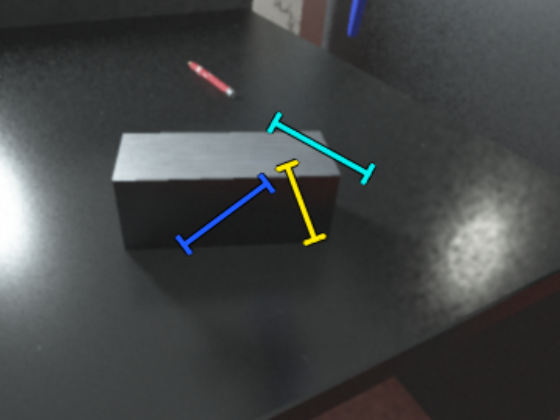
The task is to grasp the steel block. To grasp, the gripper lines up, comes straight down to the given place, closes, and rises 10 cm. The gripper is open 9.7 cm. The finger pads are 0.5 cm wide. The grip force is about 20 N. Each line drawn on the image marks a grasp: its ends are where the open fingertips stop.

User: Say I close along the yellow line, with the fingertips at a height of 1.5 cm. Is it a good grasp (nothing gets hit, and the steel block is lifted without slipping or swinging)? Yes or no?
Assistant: No
